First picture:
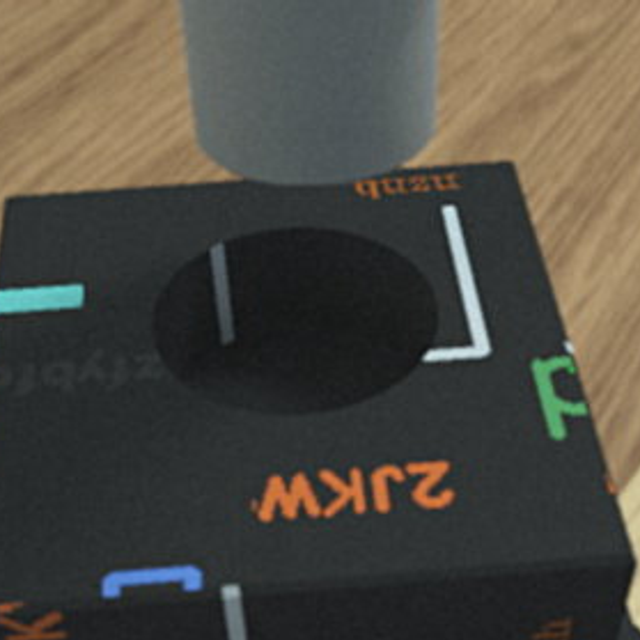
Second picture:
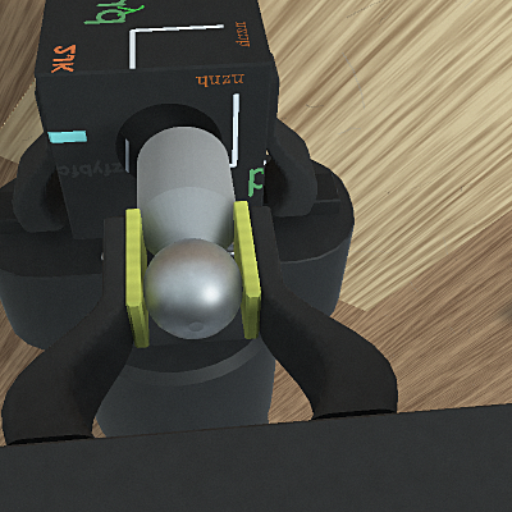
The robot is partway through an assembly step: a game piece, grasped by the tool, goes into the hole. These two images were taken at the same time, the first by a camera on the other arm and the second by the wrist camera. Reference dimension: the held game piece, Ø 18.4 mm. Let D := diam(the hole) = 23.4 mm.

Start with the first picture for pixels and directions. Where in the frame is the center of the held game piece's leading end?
[315, 129]

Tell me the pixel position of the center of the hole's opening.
[295, 314]

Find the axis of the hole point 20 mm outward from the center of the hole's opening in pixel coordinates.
[280, 84]

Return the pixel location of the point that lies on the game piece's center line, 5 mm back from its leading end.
[312, 65]

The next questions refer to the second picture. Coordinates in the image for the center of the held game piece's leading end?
[183, 164]

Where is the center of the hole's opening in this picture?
[169, 147]

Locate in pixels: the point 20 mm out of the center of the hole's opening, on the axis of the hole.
[173, 212]

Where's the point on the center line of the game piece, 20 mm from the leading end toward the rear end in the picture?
[188, 231]

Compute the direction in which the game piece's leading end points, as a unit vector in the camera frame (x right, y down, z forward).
[-0.08, -0.70, 0.71]

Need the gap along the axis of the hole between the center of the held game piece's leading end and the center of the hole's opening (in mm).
13

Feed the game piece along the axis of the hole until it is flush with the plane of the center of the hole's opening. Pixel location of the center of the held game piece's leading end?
[180, 124]

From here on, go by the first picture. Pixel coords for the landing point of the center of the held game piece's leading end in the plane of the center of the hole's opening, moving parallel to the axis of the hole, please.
[321, 265]

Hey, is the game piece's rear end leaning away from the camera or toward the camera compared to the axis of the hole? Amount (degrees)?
4.9° away

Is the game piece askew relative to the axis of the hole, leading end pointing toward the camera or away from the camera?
toward

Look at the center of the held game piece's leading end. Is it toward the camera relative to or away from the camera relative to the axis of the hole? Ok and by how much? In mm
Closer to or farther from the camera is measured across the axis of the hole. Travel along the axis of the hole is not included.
6 mm away

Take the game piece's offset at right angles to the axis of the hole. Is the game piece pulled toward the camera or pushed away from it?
pushed

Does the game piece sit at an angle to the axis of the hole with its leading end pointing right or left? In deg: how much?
0.1° right
